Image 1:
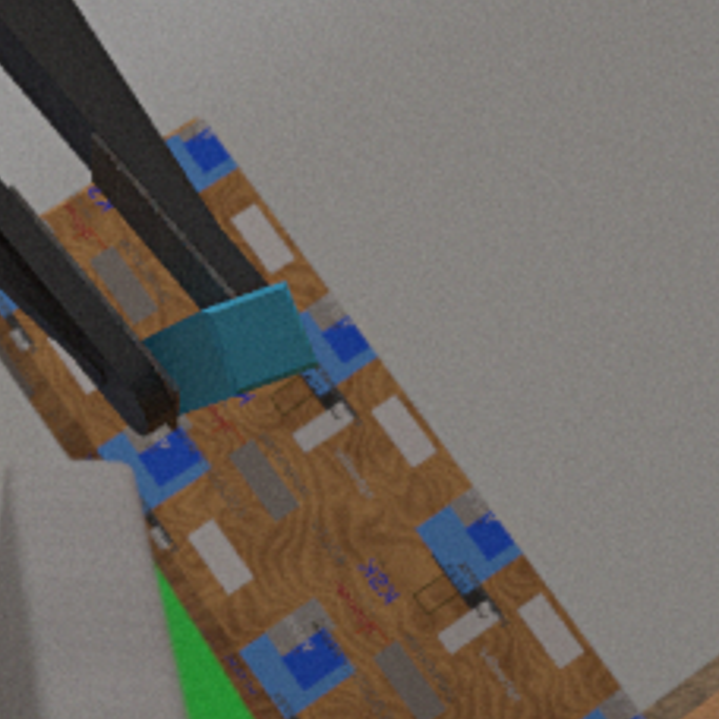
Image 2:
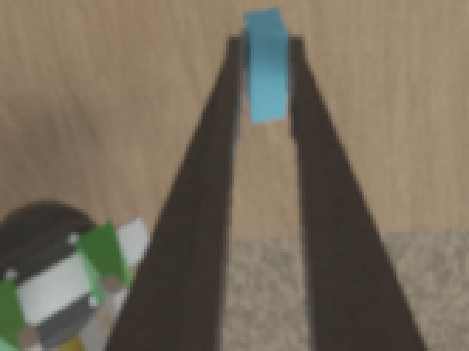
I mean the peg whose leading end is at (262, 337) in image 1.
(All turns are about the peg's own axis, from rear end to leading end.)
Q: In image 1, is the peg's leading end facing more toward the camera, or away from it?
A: Toward

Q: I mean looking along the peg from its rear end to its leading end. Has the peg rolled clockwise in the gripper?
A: No

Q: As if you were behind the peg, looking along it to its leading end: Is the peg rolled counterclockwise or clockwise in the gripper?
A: Counterclockwise

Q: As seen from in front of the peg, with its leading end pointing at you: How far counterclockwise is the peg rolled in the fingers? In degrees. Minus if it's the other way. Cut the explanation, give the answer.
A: -12

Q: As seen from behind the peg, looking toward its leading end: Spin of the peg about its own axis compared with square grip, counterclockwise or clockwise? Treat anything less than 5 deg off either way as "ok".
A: Counterclockwise
